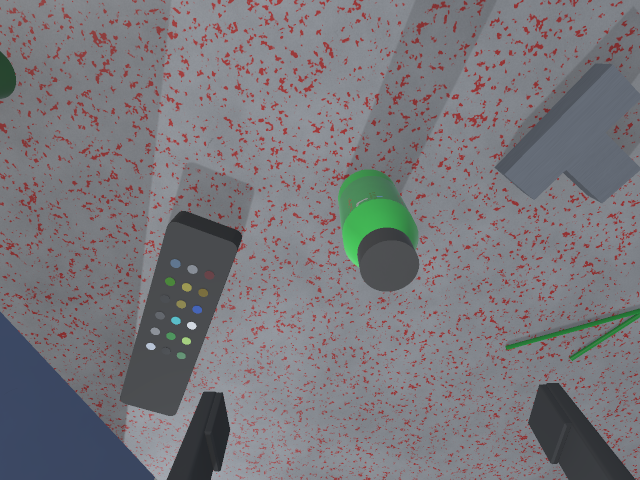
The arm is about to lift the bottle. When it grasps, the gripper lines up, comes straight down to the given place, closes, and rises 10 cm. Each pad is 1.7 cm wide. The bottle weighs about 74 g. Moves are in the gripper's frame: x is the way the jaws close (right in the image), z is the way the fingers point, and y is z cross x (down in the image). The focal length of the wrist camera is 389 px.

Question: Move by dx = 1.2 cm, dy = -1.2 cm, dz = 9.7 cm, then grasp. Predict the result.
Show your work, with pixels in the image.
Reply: Open fingertips: (285, 240) and (469, 234)
Their height above the table: 7.0 cm
Way in: clear.
The fingers overlap it by 2.5 cm from their tips.
Width at the pads: 3.5 cm
Once gripped, the pads press on it about 25° from head-on.
Weight: about 74 g
Center of mass: (375, 222), 0.4 cm horizontally from the middle of where it's gripped
The pads can hold that.
Answer: It's held firmly, and lifts cleanly.
